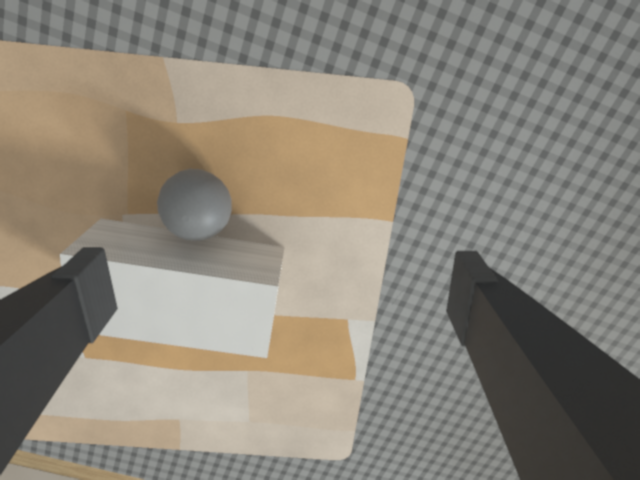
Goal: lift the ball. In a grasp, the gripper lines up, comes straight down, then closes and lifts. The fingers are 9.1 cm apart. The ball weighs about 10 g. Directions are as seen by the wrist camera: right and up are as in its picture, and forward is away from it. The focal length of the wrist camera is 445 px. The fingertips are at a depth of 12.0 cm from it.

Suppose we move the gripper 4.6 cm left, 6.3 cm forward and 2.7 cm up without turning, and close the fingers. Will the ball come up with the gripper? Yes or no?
No

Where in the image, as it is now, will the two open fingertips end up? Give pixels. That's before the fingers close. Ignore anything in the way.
(71, 199) and (293, 201)

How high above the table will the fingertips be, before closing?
2.9 cm

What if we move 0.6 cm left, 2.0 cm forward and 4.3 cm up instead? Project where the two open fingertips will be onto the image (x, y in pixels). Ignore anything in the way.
(123, 137) and (412, 139)
